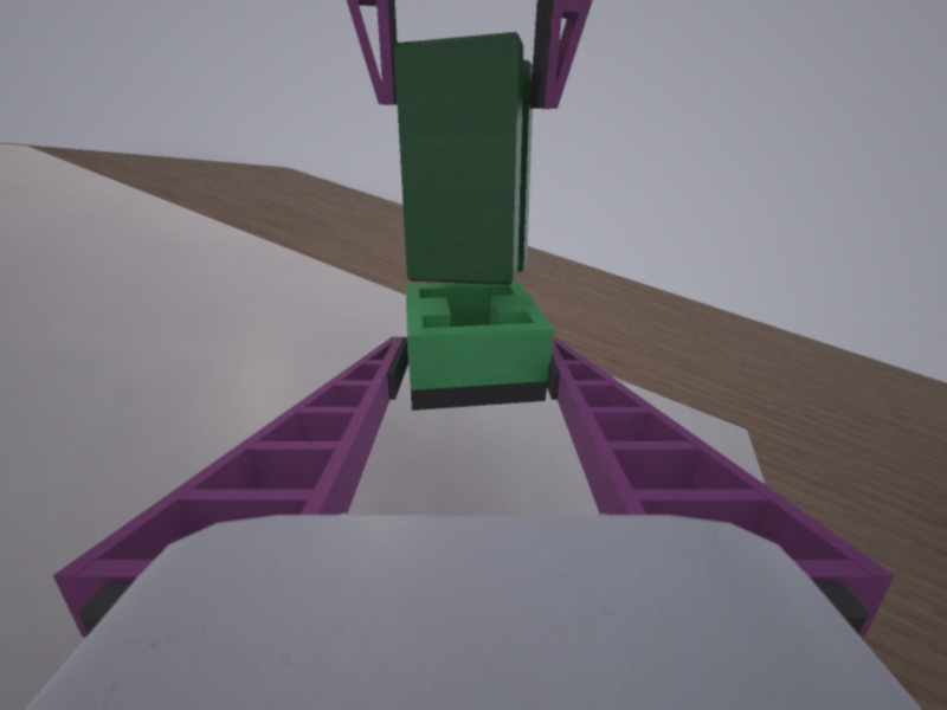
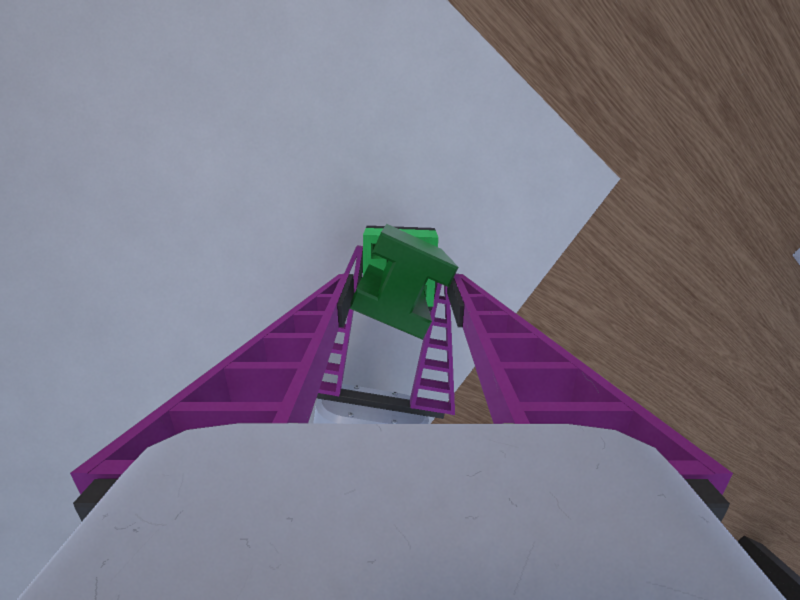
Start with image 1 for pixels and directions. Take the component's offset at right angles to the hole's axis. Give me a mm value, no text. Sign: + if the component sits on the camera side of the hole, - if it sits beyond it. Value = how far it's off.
-9.1

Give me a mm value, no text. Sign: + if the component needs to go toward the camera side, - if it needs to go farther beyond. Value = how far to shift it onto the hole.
9.1

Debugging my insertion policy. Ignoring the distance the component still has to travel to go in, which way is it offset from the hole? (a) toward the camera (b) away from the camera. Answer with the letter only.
b

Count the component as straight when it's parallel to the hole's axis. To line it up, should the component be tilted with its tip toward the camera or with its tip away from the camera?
Tilt it 8° with its tip away from the camera.
